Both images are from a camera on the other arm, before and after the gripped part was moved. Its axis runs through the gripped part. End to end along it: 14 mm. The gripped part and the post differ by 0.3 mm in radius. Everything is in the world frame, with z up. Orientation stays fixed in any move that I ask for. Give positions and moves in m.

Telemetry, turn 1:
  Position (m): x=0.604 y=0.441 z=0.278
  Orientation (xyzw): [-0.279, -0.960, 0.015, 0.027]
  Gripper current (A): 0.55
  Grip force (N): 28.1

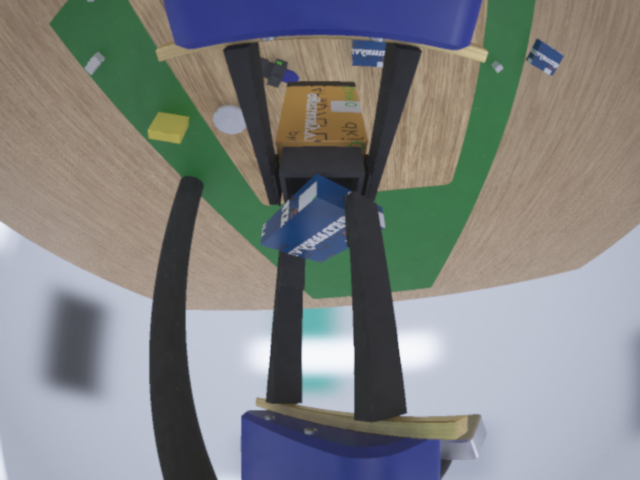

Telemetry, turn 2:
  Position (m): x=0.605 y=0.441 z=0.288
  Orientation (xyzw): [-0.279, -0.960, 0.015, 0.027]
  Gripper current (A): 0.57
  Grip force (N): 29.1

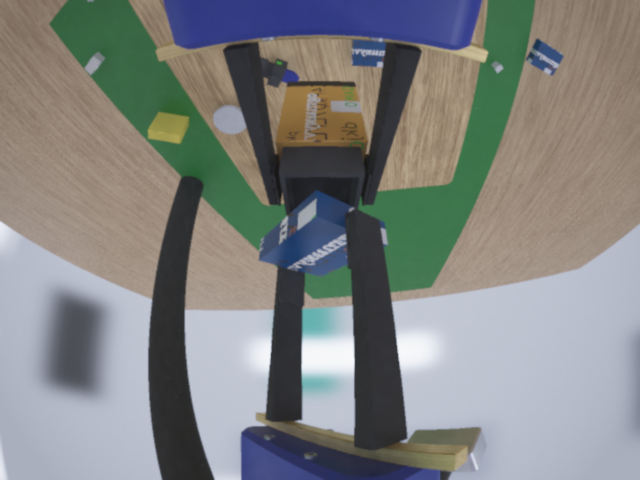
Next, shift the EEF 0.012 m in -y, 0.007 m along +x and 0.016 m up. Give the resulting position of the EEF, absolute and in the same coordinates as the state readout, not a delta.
x=0.612 y=0.429 z=0.304
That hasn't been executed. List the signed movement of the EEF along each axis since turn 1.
x=0.001 y=0.000 z=0.010
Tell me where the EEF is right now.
x=0.605 y=0.441 z=0.288
